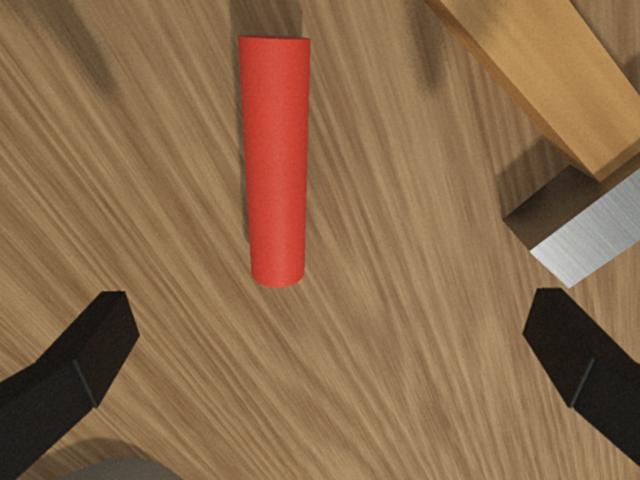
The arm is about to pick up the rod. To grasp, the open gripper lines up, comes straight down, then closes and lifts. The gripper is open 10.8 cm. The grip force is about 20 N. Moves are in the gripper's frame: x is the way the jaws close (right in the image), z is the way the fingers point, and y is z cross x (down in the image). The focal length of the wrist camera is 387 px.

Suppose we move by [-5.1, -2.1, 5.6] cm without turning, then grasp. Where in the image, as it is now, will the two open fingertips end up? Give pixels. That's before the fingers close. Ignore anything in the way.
[47, 173] and [334, 169]

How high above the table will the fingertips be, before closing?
1.3 cm

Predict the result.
It's held firmly, and lifts cleanly.

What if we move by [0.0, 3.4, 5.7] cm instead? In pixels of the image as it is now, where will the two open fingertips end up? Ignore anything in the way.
[207, 287] and [451, 285]

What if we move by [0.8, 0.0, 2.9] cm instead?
[194, 256] and [513, 253]

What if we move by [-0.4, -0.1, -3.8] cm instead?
[27, 443] and [603, 444]
